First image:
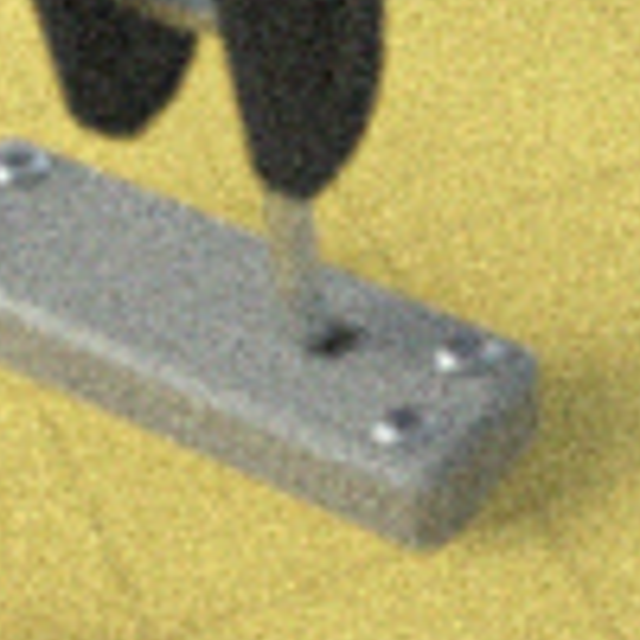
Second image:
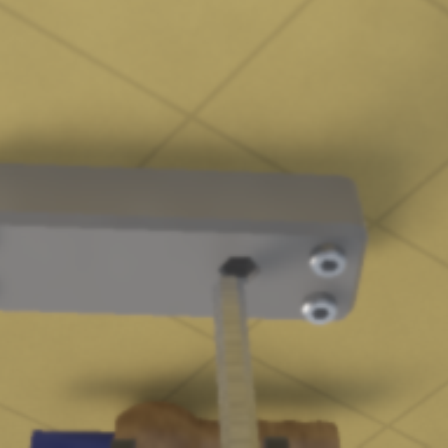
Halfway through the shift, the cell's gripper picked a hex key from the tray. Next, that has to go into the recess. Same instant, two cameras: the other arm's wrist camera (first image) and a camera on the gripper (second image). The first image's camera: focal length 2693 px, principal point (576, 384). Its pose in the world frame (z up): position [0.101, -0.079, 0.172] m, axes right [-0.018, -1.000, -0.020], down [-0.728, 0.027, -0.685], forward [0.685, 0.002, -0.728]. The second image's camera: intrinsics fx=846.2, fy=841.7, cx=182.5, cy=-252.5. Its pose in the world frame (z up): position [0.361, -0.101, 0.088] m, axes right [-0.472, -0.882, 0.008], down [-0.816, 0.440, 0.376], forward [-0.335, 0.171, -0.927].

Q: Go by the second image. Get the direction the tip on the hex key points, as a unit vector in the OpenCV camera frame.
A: [-0.03, -0.42, 0.91]

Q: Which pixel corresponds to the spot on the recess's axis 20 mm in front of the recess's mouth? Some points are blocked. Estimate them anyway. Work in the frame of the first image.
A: (309, 160)

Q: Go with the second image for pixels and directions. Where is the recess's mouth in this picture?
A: (239, 270)

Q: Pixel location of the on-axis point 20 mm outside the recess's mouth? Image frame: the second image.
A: (252, 437)

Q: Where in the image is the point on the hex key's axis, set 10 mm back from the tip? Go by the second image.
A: (233, 363)

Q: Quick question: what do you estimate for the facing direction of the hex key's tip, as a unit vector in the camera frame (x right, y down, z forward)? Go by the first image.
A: [0.03, 0.65, 0.76]

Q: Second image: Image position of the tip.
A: (227, 283)

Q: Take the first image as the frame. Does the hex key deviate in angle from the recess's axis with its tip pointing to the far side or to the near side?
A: far side

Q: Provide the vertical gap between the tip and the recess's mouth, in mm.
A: 1.0

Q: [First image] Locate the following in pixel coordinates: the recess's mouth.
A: (331, 335)

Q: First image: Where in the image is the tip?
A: (306, 330)

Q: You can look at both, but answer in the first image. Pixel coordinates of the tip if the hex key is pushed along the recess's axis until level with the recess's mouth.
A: (307, 338)

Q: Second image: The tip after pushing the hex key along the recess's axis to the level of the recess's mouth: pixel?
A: (227, 276)

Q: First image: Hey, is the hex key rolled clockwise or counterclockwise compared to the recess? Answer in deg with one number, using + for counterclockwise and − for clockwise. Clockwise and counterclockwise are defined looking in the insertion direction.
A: +4
